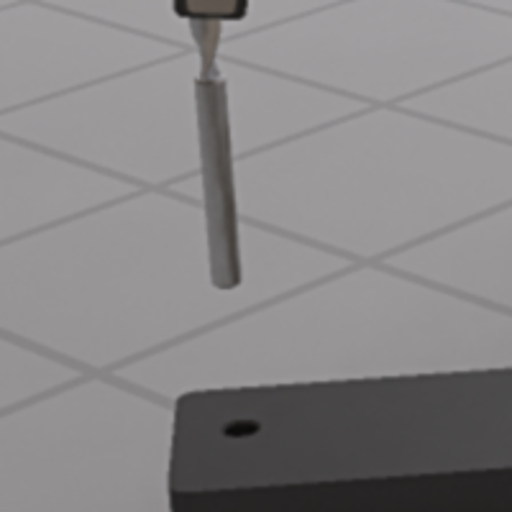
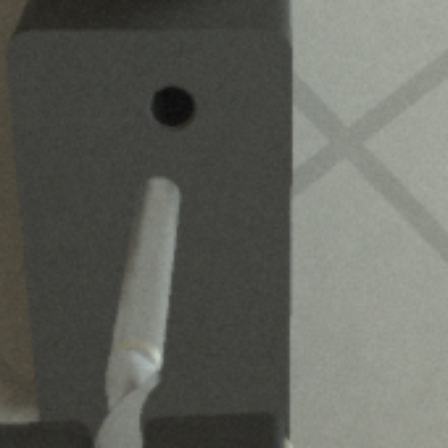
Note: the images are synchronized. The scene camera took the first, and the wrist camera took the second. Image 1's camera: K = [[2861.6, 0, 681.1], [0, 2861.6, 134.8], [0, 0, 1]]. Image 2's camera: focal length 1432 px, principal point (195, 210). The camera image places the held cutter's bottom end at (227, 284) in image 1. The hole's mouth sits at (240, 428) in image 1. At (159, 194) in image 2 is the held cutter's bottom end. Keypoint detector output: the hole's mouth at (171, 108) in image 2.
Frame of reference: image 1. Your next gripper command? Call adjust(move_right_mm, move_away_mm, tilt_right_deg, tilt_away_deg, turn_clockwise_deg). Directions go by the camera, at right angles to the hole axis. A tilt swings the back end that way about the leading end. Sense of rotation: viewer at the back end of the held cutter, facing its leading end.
adjust(0.1, 0.0, 0, 0, 0)
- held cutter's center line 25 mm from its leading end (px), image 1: (209, 71)
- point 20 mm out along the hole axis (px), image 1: (226, 265)
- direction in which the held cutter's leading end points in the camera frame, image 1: [0.02, 0.94, 0.34]
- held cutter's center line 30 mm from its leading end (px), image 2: (128, 413)
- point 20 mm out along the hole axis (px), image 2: (157, 209)
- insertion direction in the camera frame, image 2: [0.04, -0.47, 0.88]
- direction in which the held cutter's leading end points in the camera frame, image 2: [0.04, -0.47, 0.88]
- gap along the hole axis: 17.7 mm
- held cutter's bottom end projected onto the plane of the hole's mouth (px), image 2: (171, 106)
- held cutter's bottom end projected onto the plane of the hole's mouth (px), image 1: (239, 428)
